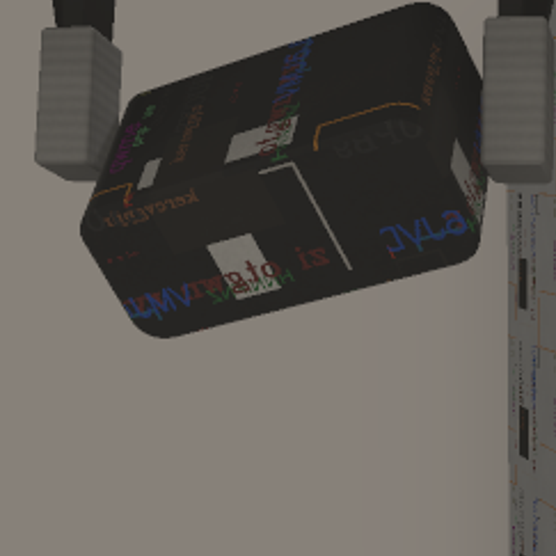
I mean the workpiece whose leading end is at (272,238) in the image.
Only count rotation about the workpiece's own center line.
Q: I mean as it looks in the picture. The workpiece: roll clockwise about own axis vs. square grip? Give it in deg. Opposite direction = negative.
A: -19

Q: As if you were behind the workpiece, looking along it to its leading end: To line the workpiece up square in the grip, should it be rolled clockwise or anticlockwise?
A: Anticlockwise
